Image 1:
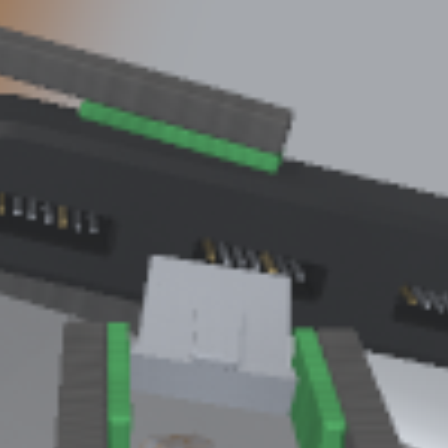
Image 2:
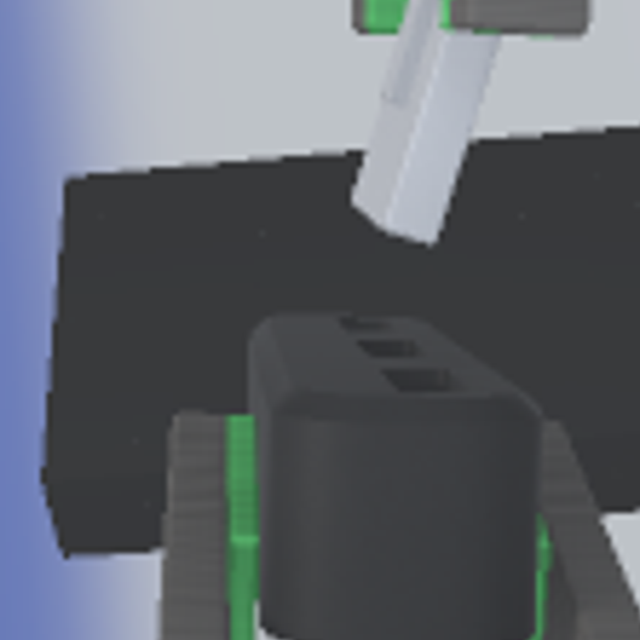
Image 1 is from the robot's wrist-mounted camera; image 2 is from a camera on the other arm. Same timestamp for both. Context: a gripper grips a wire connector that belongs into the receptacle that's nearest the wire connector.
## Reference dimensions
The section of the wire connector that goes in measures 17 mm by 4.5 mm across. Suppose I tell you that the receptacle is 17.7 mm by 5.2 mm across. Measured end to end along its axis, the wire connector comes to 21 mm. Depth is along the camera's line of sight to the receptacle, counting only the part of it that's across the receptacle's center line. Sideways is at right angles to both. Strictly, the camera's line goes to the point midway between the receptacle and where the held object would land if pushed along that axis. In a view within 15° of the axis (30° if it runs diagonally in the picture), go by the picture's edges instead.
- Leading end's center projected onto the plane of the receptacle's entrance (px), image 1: (208, 252)
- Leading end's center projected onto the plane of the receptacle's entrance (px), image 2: (386, 354)
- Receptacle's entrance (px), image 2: (391, 348)
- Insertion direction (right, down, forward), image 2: [-0.03, 1.00, 0.00]
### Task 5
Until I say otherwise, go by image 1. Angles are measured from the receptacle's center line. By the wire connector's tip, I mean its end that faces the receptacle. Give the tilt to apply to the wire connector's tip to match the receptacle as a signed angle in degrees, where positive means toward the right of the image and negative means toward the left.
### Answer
-13.3°
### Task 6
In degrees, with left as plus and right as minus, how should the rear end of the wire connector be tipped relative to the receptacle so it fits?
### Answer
-13.3°
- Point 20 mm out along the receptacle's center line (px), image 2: (397, 116)
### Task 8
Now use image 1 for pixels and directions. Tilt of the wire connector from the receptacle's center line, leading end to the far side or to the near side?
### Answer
Near side
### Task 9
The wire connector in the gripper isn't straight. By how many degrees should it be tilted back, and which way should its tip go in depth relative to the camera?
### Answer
9.9°, tip away from the camera
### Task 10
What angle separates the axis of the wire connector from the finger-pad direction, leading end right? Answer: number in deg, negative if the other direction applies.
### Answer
5.2
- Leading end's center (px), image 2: (390, 223)
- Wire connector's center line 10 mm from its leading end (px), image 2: (427, 108)
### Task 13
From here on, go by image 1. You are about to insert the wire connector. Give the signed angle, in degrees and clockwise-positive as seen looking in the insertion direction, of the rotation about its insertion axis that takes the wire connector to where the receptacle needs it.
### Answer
+6.2°
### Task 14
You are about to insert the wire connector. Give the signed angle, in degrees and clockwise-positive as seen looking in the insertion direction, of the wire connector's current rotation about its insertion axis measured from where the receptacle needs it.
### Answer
-6.2°
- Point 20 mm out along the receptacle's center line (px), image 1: (282, 325)
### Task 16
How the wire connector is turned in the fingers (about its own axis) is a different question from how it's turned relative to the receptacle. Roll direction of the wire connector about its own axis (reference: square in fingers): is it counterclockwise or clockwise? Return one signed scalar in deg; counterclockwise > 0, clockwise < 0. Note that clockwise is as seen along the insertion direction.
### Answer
-5.5
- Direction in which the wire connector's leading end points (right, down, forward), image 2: [-0.30, 0.95, 0.08]
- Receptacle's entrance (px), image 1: (258, 271)
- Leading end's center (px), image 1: (218, 280)
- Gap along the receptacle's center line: 11 mm
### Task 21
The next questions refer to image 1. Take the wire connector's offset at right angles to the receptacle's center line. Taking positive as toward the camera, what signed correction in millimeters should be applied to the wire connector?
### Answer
-5 mm
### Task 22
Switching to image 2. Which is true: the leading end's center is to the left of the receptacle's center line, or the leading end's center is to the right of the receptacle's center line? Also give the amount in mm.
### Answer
0 mm
